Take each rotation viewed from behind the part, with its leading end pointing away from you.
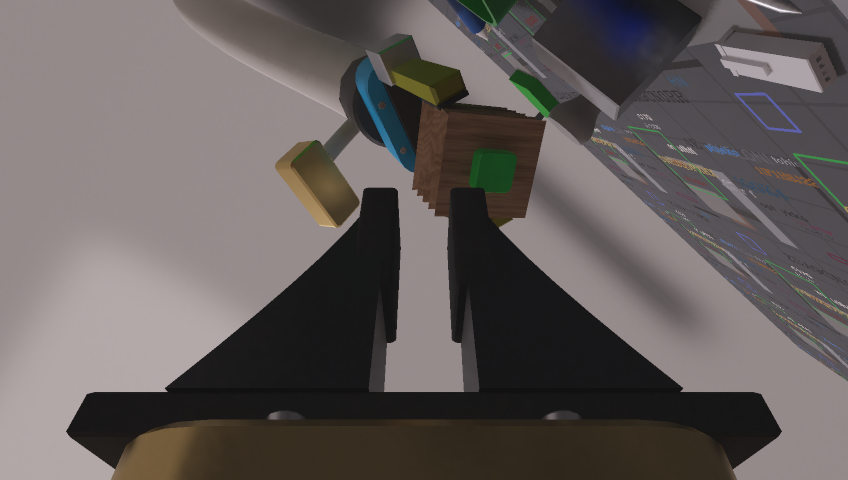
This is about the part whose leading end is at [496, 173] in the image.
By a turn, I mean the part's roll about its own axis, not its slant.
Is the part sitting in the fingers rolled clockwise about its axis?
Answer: no
